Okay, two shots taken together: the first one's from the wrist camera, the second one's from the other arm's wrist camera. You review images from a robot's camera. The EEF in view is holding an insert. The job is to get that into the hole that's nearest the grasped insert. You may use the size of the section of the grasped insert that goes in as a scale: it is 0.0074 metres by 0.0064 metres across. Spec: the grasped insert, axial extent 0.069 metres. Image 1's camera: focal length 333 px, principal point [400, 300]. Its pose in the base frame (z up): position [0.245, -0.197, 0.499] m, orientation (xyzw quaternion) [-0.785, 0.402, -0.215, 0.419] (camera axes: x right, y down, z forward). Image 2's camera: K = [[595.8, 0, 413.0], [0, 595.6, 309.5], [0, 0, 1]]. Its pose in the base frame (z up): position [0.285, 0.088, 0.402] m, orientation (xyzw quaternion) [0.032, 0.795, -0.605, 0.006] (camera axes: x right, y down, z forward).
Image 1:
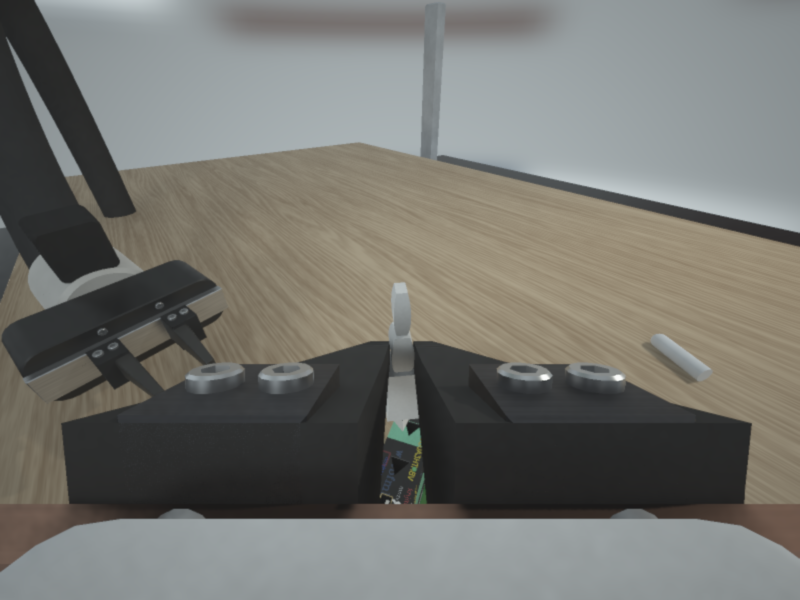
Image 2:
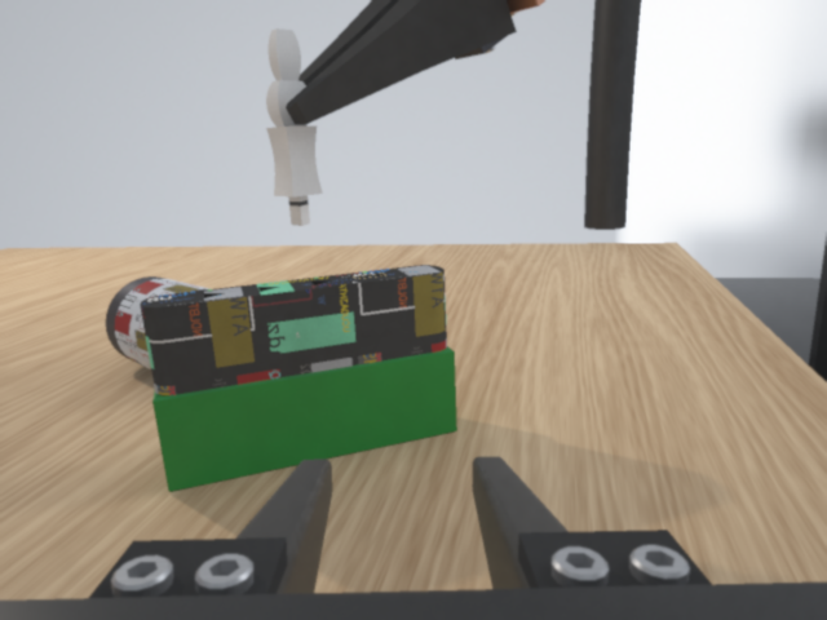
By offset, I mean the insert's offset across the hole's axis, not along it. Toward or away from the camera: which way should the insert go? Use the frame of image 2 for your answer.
Away from the camera

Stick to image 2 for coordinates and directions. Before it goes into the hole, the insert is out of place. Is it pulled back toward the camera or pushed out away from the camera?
Pulled back

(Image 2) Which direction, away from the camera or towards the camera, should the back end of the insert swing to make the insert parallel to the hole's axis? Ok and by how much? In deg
0°

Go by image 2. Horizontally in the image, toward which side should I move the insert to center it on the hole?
The right.

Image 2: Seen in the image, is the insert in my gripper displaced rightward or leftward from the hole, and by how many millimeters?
Leftward, 5 mm

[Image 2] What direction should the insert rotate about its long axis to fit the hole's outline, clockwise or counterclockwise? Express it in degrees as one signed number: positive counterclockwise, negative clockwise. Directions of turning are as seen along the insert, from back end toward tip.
-25
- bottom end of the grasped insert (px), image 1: [401, 423]
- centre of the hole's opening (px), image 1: [398, 464]
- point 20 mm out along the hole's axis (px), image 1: [398, 438]
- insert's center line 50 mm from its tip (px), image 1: [401, 334]
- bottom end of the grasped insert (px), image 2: [301, 224]
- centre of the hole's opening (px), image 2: [319, 282]
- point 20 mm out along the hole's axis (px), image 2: [314, 232]
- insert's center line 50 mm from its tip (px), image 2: [287, 87]
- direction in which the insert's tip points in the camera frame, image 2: [0.05, 0.96, 0.27]
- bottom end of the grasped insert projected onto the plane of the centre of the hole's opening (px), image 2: [307, 283]
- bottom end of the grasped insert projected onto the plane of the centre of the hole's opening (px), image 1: [401, 454]
